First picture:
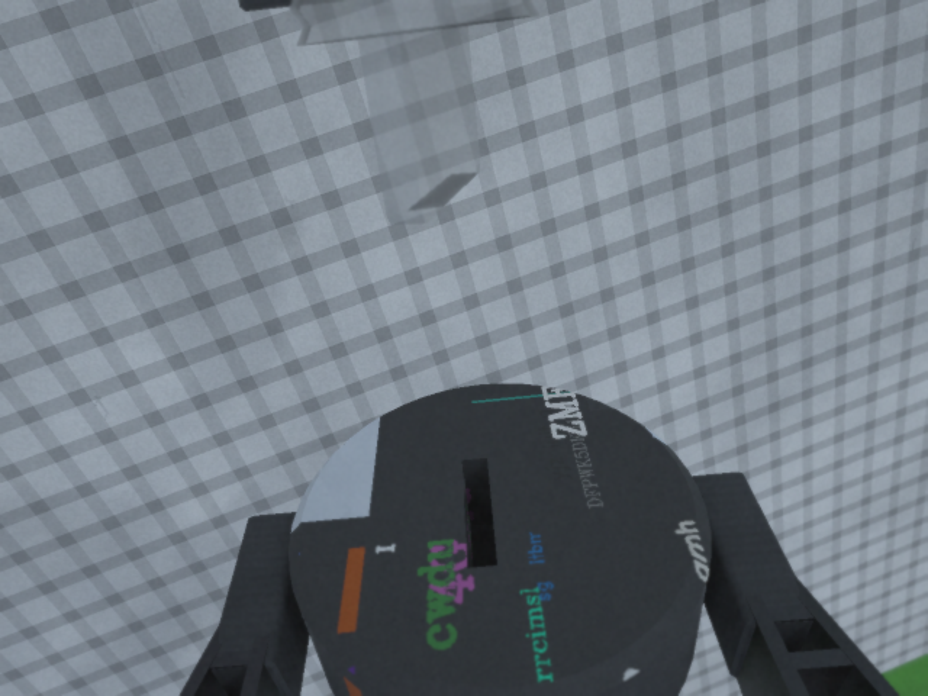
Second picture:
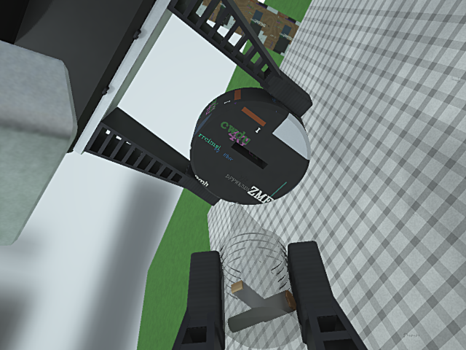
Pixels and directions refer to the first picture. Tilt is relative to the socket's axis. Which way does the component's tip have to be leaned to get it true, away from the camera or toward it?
Away

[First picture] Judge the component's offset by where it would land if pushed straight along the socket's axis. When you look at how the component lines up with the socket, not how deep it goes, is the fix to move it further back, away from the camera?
Yes
